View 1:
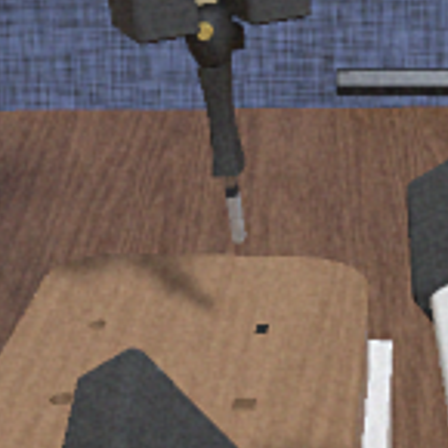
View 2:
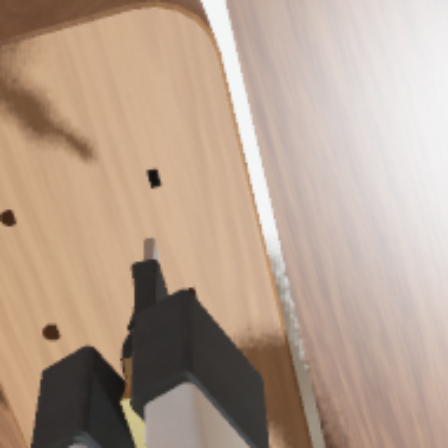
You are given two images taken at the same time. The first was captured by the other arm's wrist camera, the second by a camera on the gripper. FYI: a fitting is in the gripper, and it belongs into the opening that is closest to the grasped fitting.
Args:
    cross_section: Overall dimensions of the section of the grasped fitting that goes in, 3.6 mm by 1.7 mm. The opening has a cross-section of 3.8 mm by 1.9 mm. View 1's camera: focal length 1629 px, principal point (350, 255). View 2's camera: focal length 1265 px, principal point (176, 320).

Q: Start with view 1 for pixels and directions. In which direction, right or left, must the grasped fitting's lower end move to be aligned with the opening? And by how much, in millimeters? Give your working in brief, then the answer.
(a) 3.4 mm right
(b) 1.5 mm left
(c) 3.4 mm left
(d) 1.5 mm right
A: Tip at (238, 239), opening at (262, 328)
Gap along the axis ≈ 16.3 mm
Pushed straight in, it lands at (241, 335)
Its miss has a component of 21.3 px left
Scale that way ≈ 6.31 px/mm
Offset = 21.3 / 6.31 = 3.4 mm
So: a
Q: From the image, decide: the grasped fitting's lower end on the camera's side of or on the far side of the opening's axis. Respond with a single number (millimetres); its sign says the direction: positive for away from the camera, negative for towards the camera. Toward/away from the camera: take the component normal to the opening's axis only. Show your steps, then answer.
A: View 1: tip at (238, 239), opening at (262, 328)
View 2: tip at (151, 246), opening at (154, 178)
Let g be the gap along the axis, d the offset away from view 1's camera, and s the offset to the right in view 1
s ≈ -3.4 mm
In view 1 it looks 13.8 mm out along the axis: 0.91 g + 0.41 d = 13.8
In view 2 it looks 10.9 mm out along the axis: 0.51 g - 0.85 d - 0.14 s = 10.9
Solving: g = 16.3 mm, d = -2.5 mm
So: -2.5
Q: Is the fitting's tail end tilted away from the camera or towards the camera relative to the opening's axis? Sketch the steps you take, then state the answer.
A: If it were straight, the fitting would be seen about 69° from end-on
It's seen about 73° from end-on
Its tail end leans 73 - 69 = 4° away from the camera, so its tip points towards the camera
So: away
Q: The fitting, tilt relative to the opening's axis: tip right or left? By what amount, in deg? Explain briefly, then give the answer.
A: Tip at (238, 239)
30 mm back along its center line: (212, 48)
If it were straight, that would be at (234, 49)
The difference has a component of 22.4 px left
At about 6.77 px/mm, that's 22.4 / 6.77 = 3.3 mm
Its tail end leans asin(3.3 / 30) = 6° that way, so its tip points right
So: 6° right
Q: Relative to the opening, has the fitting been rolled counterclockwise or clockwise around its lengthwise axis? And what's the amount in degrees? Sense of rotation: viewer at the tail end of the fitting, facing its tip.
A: Hard to tell from this view: probably between 10° clockwise and 21° counterclockwise. I'd look again from closer, or from another side.
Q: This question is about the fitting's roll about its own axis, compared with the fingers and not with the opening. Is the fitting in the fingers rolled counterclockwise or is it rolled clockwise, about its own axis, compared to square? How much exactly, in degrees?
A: Unclear from this view: somewhere between 38° clockwise and 7° clockwise. A closer look or another angle would help.
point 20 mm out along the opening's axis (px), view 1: (260, 211)
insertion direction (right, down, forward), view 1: [0.00, 0.93, 0.37]
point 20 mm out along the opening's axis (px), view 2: (168, 239)
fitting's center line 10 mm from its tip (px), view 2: (150, 279)
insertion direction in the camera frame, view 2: [-0.13, -0.59, 0.80]
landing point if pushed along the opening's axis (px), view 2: (141, 196)
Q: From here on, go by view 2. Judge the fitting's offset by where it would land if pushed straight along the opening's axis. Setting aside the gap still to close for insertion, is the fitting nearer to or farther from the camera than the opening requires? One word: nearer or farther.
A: farther
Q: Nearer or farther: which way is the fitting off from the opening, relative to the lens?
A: Farther
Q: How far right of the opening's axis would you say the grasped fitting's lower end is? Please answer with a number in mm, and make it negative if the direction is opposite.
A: -2.9
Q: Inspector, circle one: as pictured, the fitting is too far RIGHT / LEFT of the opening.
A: Left
